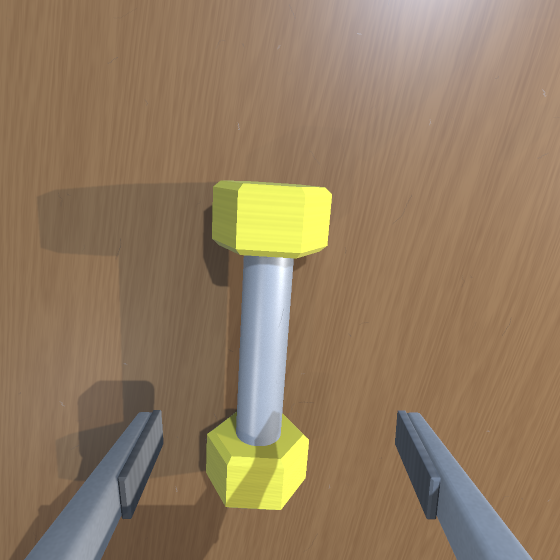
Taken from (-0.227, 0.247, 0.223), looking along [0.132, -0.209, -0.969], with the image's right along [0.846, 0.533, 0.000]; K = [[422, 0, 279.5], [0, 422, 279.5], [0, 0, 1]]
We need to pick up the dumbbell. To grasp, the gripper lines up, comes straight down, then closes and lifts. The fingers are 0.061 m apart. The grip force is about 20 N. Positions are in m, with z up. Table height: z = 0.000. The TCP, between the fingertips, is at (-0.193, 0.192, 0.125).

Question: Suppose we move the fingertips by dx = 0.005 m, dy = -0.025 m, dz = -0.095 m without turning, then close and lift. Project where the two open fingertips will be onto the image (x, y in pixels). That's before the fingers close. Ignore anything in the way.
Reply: (200, 356) and (323, 356)

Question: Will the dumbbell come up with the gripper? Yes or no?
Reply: No
